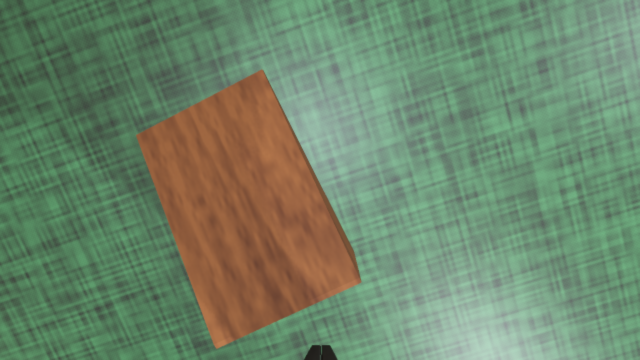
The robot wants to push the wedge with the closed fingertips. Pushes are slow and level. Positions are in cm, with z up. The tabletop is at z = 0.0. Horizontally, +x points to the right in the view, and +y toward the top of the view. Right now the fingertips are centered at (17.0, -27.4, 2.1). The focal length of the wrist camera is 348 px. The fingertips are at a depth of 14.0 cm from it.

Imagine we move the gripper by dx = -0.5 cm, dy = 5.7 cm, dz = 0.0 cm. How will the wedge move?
It slides, and turns counterclockwise by about 30° (seen from above).

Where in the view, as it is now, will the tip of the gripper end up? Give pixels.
(307, 220)

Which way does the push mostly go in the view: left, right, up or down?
up

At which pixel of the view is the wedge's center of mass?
(257, 225)
